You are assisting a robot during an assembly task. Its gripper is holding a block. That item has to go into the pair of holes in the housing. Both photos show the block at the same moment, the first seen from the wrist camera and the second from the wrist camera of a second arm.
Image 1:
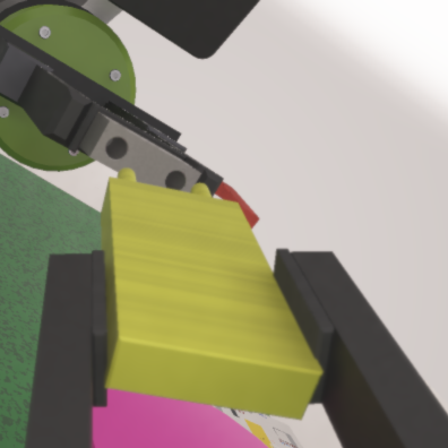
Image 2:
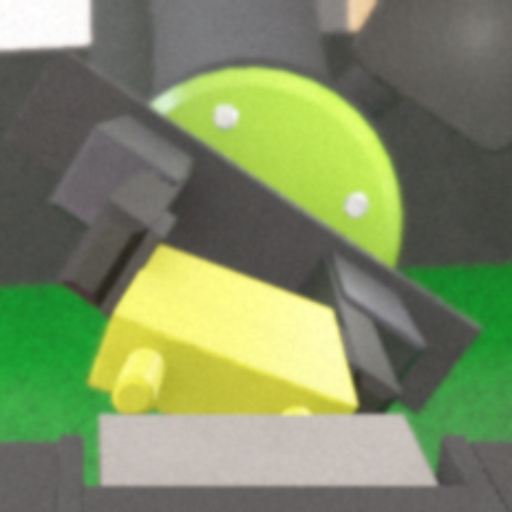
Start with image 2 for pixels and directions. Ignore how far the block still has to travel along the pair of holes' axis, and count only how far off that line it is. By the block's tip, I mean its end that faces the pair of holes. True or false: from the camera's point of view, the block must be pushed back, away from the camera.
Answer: False
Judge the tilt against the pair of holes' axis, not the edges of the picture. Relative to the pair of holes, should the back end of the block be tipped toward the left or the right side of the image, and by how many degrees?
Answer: Toward the left side, 5 degrees
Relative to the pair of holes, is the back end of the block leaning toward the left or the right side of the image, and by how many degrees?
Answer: Toward the right side, 5 degrees
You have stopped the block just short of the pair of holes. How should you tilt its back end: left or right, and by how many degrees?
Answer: Left, 5°
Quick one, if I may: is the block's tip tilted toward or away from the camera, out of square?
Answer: Toward
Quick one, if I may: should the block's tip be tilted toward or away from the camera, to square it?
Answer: Away
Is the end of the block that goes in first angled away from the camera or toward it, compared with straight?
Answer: toward
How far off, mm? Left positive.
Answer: 2.2 mm
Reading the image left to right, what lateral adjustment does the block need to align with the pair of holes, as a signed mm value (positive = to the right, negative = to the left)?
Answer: +2.2 mm
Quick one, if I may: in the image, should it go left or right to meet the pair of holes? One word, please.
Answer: right
